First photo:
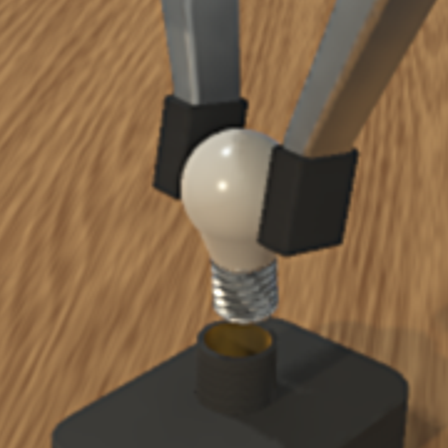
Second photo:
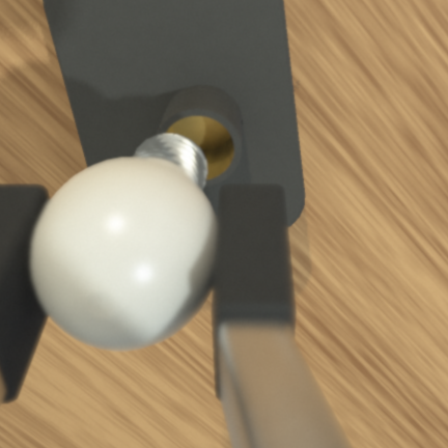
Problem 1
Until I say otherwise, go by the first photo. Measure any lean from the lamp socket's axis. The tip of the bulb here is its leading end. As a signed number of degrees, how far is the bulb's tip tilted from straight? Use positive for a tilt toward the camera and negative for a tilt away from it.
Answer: -7°
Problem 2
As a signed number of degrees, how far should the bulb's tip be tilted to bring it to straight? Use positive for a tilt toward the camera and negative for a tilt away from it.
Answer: +7°
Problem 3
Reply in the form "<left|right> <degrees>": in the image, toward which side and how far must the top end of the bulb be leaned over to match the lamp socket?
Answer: right 4
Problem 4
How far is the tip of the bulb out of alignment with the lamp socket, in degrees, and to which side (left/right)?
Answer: 4 degrees, right
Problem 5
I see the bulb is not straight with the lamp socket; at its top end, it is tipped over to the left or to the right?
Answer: It is tipped to the left.
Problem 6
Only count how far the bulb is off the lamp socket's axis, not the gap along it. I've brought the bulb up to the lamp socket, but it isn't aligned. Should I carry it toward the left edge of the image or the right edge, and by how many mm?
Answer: The left edge, 1.3 mm
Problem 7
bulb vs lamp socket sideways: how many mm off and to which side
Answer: 1.3 mm, right
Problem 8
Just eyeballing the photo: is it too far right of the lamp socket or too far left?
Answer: It's too far right.
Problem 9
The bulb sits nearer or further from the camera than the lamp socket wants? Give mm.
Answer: Nearer, 3.5 mm.
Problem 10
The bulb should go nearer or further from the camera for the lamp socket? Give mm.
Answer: Further, 3.5 mm.
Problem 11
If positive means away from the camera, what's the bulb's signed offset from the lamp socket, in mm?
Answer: -3.5 mm
